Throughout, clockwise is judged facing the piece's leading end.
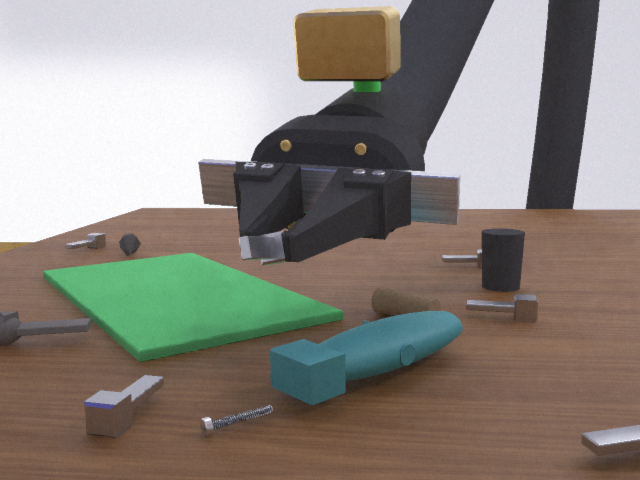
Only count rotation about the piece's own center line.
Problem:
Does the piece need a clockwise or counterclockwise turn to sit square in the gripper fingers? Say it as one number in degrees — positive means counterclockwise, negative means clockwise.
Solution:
-16
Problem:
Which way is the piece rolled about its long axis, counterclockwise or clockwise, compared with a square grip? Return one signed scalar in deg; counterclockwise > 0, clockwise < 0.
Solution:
16
